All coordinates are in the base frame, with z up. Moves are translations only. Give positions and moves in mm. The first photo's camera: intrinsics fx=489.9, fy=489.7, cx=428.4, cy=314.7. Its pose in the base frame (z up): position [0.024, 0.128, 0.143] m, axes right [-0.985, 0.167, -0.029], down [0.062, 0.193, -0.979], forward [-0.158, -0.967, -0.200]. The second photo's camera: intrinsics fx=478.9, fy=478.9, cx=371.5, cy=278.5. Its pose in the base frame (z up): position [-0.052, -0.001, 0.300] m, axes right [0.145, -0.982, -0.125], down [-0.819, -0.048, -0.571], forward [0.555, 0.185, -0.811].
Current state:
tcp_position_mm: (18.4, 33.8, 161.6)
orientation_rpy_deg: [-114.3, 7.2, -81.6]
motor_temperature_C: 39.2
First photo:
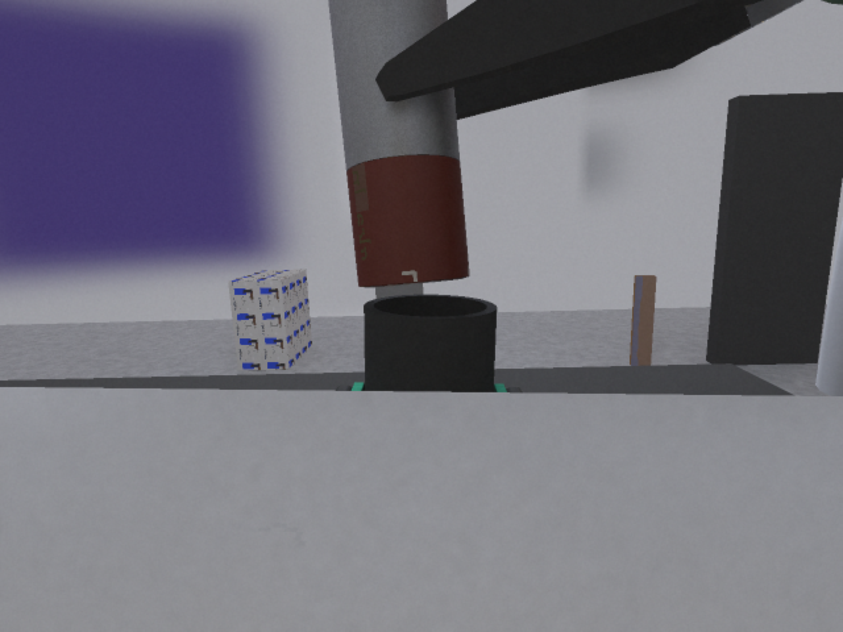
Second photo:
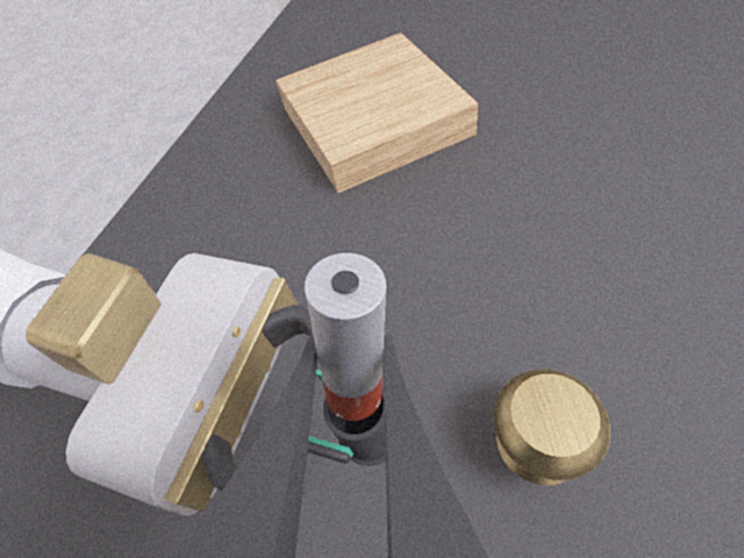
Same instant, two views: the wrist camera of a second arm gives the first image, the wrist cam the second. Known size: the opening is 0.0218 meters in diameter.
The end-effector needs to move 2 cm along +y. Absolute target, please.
(18.4, 53.8, 161.6)
